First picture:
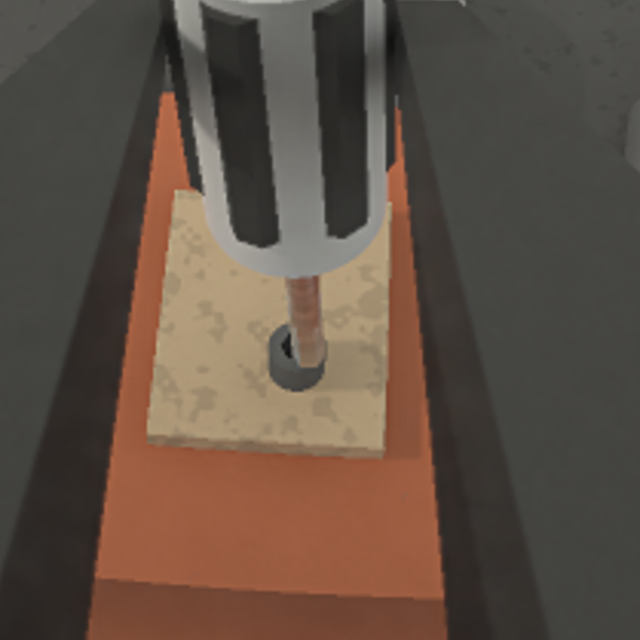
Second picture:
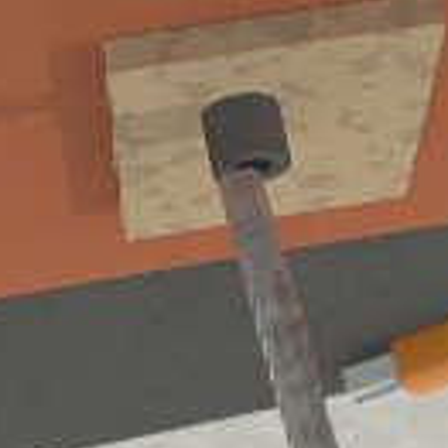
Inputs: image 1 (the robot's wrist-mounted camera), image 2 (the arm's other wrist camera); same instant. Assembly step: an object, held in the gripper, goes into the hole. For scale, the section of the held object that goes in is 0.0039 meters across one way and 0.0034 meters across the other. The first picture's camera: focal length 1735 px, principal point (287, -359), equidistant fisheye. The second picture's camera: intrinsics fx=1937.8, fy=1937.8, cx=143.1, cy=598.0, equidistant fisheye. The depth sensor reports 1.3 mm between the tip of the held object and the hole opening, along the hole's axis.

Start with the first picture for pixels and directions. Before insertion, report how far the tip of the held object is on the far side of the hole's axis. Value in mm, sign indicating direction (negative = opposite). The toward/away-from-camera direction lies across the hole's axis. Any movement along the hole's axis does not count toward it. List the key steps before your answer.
The first picture: tip at (309, 355), hole at (297, 346)
The second picture: tip at (238, 175), hole at (251, 168)
Let g be the gap along the axis, d the offset away from the first picture's camera, and s the offset to the right in the first picture
s ≈ 1.5 mm
In the first picture it looks -1.1 mm out along the axis: 0.46 g + 0.89 d - 0.01 s = -1.1
In the second picture it looks 0.4 mm out along the axis: 0.91 g + 0.4 d - 0.04 s = 0.4
Solving: g = 1.3 mm, d = -1.9 mm
Answer: -1.9
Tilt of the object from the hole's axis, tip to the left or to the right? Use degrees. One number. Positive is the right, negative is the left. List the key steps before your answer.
Tip at (309, 355)
50 mm back along its center line: (288, 122)
If it were straight, that would be at (321, 123)
The difference has a component of 33.3 px to the left
At about 10.24 px/mm, that's 33.3 / 10.24 = 3.3 mm
Its rear end leans asin(3.3 / 50) = 4° that way, so its tip points to the right
Answer: 4
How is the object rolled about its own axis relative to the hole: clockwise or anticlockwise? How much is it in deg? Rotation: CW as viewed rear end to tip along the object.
Anticlockwise, 3°
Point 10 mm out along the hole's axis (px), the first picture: (298, 307)
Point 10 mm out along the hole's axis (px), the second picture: (273, 272)
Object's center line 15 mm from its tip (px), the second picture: (282, 334)
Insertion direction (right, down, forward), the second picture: [-0.17, -0.96, 0.21]
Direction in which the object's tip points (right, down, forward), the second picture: [-0.23, -0.95, 0.21]
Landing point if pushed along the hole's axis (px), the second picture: (235, 162)
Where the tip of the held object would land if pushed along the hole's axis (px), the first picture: (308, 360)
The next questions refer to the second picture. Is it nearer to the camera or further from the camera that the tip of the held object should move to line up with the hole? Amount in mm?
Further, 2.1 mm
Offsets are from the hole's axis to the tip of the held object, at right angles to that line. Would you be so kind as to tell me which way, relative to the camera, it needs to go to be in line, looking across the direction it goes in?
Away from the camera
